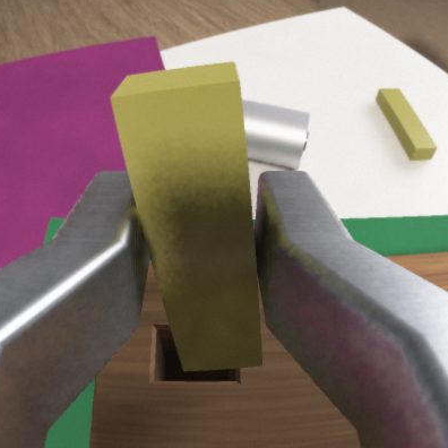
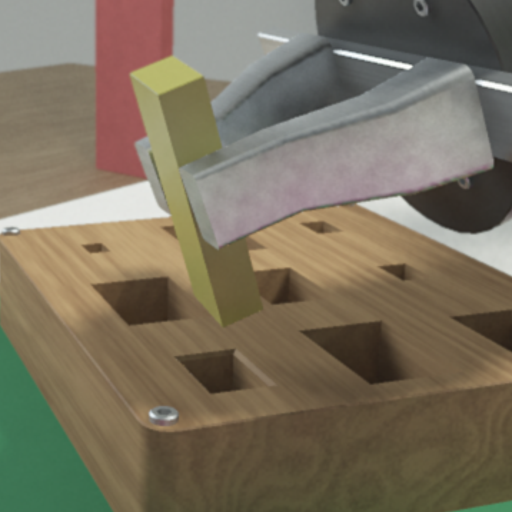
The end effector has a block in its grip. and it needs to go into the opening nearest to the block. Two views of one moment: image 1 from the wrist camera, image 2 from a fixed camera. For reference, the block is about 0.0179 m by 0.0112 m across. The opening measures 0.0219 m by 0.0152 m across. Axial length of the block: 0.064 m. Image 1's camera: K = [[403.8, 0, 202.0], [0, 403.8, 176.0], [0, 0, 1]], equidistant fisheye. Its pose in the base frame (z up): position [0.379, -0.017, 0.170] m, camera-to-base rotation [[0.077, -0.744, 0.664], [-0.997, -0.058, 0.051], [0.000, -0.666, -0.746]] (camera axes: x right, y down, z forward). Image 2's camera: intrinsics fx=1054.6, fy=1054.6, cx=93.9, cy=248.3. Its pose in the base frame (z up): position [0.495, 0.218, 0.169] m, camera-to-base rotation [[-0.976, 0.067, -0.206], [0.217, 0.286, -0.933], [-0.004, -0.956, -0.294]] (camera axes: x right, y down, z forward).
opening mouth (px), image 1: x=195, y=354

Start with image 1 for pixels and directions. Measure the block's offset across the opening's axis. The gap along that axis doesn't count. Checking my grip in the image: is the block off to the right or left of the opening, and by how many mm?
Right, 6.9 mm

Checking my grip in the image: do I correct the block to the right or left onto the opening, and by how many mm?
Left, 6.9 mm
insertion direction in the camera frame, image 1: [0.00, 0.67, 0.75]
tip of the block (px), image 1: x=222, y=350

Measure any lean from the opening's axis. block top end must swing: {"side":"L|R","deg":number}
{"side":"R","deg":9}

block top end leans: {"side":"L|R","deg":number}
{"side":"L","deg":9}
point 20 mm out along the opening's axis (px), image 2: x=226, y=294
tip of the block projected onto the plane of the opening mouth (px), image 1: x=220, y=366
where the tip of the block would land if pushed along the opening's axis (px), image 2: x=226, y=358
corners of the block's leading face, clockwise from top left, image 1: x=186, y=334, x=259, y=329, x=262, y=366, x=183, y=372
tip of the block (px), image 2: x=228, y=303

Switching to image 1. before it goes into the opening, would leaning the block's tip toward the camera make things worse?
yes
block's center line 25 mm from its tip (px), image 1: x=209, y=274
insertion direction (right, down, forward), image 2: [0.00, 0.96, 0.29]
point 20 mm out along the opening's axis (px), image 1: x=193, y=329
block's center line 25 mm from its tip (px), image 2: x=205, y=220

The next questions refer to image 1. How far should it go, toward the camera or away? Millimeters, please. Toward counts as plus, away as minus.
-3.3 mm

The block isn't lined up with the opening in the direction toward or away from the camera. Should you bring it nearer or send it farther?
Farther
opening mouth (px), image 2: x=223, y=370

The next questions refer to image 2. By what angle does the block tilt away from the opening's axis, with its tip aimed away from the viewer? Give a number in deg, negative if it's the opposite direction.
15
